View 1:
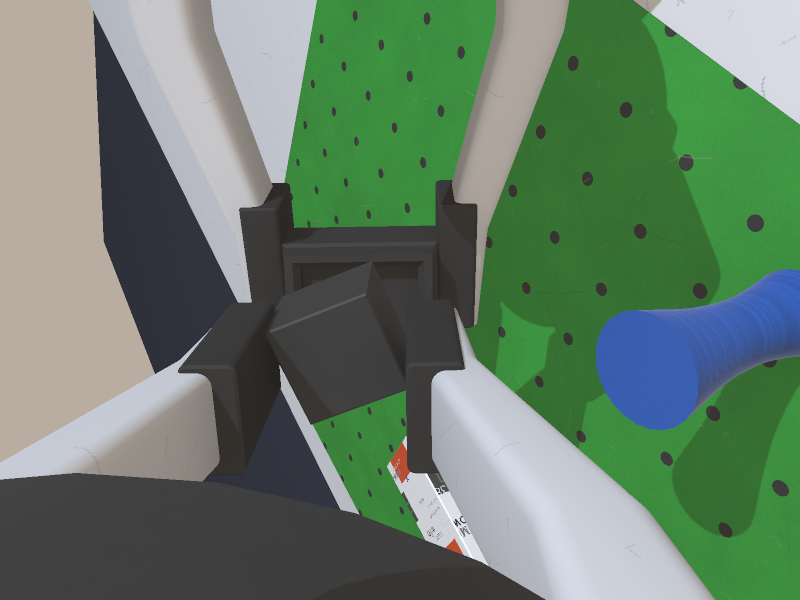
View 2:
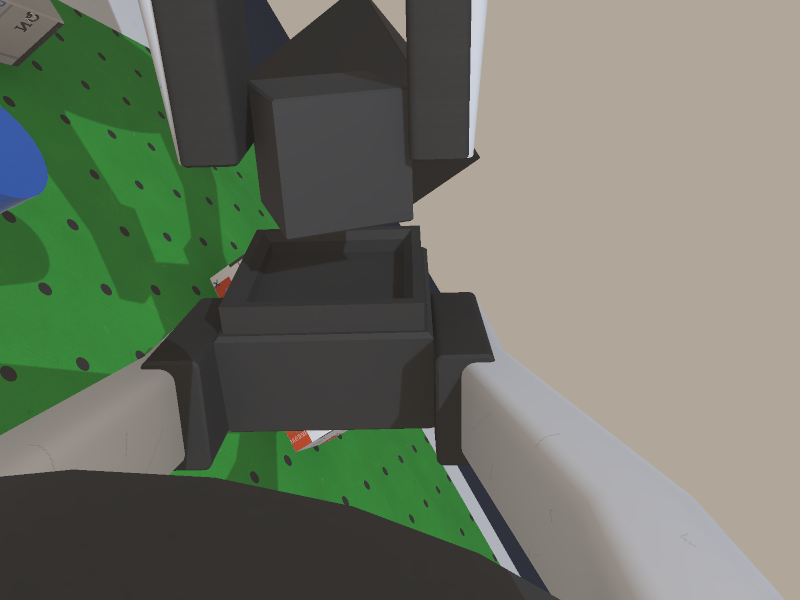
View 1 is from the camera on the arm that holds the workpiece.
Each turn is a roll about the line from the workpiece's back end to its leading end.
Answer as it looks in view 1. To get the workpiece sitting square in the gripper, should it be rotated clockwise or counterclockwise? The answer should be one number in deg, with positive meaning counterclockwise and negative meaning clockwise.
-21
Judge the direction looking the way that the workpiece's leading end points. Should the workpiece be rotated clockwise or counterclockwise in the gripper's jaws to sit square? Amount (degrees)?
Clockwise, 21°
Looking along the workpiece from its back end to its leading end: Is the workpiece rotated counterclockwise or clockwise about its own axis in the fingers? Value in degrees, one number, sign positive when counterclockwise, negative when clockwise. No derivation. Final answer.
+21
